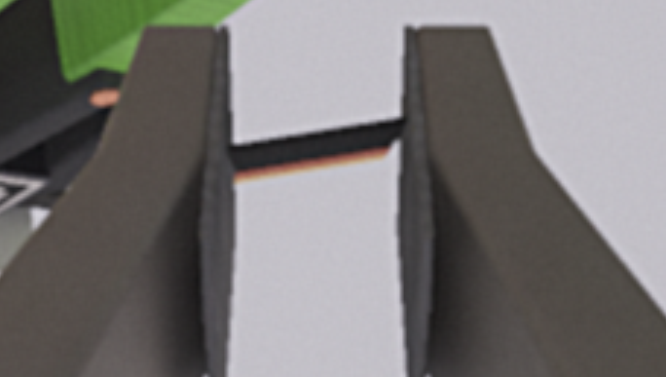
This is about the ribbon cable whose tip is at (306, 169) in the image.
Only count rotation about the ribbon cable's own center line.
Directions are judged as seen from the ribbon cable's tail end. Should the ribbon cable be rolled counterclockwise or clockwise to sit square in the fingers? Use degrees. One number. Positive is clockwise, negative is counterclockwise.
10

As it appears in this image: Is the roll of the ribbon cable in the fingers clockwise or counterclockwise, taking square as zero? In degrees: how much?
10° counterclockwise

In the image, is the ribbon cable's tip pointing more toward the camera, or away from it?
away
